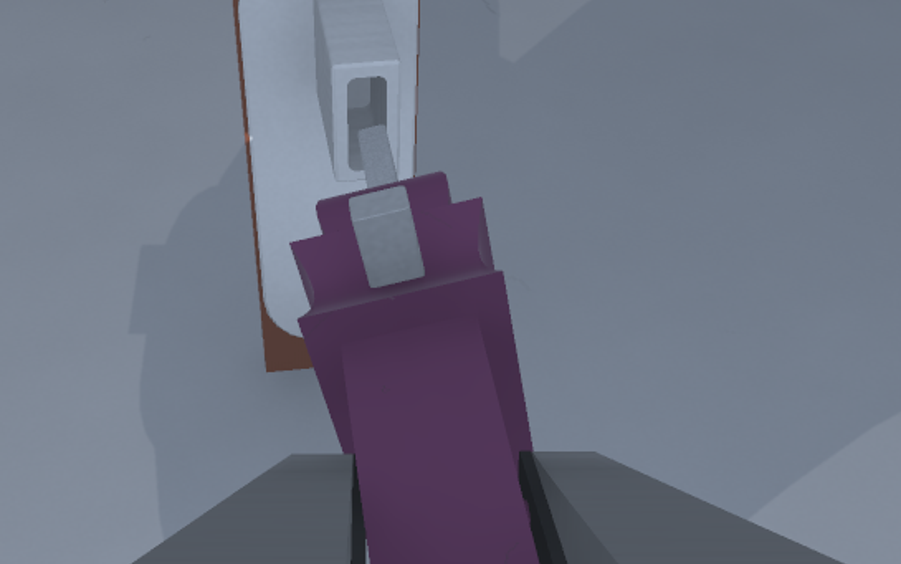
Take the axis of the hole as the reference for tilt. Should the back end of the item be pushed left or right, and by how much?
Right, 2°
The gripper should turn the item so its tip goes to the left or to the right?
So the tip goes to the left.
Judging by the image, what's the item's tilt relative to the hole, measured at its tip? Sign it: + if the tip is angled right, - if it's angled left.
2°
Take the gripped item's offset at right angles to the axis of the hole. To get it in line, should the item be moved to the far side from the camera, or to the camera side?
To the far side from the camera, 2 mm.
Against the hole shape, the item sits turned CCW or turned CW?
CCW
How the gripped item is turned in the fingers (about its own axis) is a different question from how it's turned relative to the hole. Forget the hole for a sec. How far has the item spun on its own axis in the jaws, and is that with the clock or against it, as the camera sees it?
12 degrees against the clock
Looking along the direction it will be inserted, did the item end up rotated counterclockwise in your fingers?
Yes
